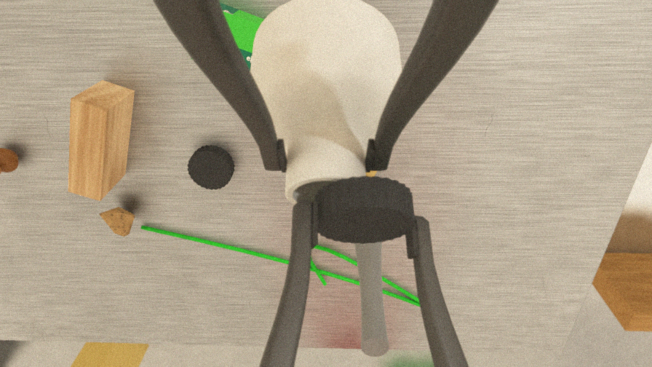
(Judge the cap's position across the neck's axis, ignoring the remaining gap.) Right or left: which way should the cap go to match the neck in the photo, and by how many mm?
Left, 13.9 mm

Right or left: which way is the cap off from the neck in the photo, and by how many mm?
Right, 13.9 mm

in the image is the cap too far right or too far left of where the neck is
too far right
